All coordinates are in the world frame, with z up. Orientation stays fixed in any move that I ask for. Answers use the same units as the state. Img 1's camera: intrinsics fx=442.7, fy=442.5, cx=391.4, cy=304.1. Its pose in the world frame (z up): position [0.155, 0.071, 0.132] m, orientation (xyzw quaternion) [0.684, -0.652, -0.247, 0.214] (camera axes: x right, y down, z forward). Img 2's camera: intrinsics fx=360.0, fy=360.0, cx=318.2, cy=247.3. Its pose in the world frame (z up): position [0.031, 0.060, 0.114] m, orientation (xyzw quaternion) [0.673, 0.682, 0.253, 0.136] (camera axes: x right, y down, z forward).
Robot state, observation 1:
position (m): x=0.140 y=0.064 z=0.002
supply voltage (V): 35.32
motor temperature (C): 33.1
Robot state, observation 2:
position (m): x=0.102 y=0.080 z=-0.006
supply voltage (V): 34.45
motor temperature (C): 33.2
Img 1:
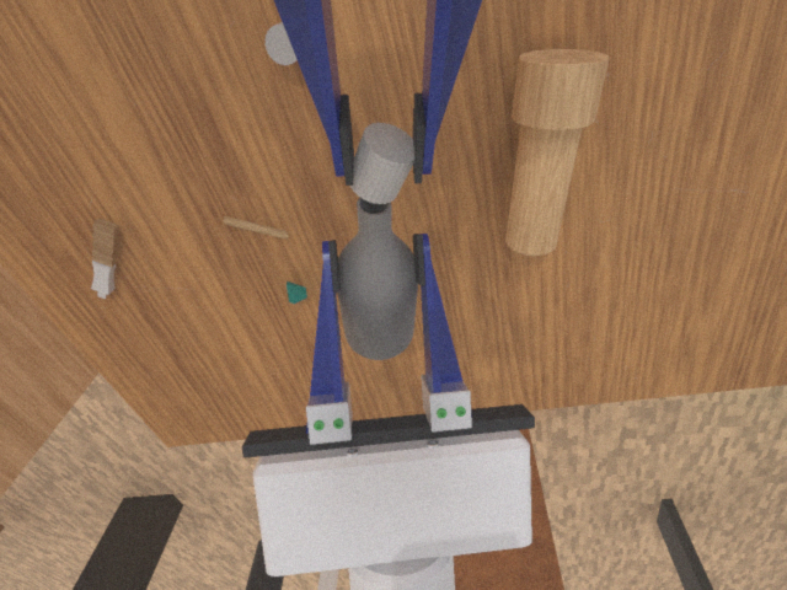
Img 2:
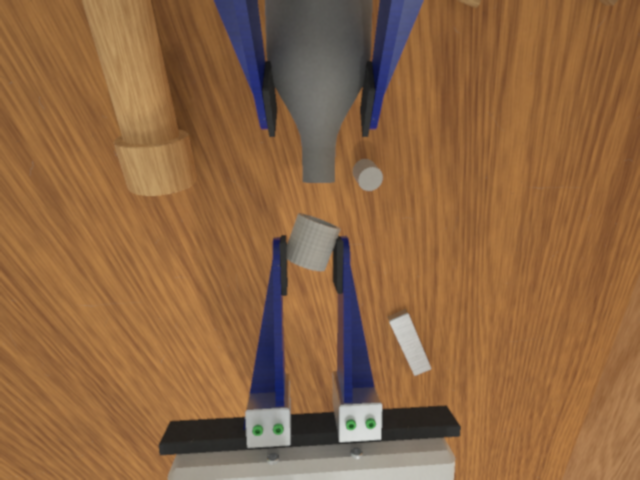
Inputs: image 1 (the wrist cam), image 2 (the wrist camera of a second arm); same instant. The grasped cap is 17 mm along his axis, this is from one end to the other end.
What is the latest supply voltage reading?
34.45 V
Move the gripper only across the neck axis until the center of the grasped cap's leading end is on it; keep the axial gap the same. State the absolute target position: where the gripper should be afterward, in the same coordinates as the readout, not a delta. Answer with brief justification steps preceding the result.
Now at x=0.102 y=0.080 z=-0.006
Move by x=0.002 y=0.001 z=-0.005
x: 0.102 + 0.002 = 0.104
y: 0.080 + 0.001 = 0.081
z: -0.006 - 0.005 = -0.011
Answer: x=0.104 y=0.081 z=-0.011
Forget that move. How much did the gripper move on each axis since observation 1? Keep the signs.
x=-0.038 y=0.016 z=-0.008
